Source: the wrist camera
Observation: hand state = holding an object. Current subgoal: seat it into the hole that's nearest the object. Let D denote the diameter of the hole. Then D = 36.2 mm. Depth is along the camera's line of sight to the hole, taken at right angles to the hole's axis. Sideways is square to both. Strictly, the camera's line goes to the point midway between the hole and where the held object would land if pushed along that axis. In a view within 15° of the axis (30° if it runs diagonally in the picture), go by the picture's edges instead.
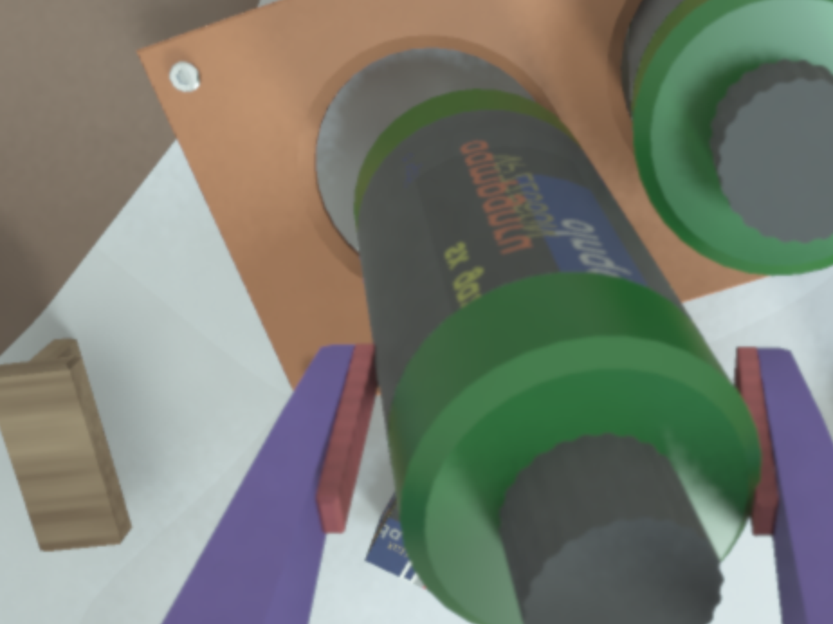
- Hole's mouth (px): [435, 174]
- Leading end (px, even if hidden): [473, 199]
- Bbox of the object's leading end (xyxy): [367, 98, 575, 293]
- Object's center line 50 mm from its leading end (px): [542, 380]
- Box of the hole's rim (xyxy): [311, 49, 559, 291]
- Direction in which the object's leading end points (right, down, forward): [-0.24, -0.46, 0.86]
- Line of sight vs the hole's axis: 17°
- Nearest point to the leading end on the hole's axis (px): [429, 185]
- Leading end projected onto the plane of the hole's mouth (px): [478, 188]
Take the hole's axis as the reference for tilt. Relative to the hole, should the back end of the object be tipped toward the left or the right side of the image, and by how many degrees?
Toward the left side, 16 degrees
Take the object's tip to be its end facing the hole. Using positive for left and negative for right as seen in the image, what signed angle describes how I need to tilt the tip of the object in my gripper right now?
-16°
